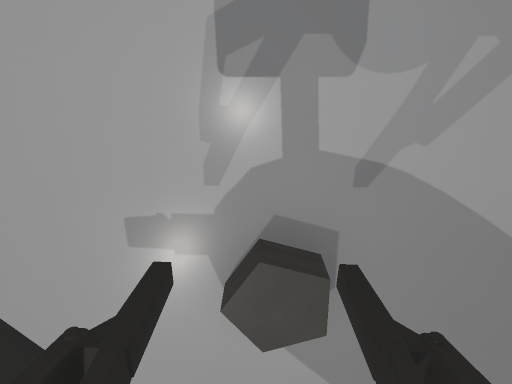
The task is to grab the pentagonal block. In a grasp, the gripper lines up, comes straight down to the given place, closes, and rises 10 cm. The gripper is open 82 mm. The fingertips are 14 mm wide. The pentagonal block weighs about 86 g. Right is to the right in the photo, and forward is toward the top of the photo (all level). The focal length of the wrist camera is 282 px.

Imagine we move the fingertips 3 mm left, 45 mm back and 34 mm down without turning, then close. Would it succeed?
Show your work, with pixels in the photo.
Open fingertips: (190, 298) and (313, 299)
Their height above the table: 18 mm
Way in: a finger hits the pentagonal block at (317, 301).
Answer: No.

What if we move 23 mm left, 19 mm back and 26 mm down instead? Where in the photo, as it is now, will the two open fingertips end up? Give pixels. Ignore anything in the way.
(150, 273) and (285, 274)
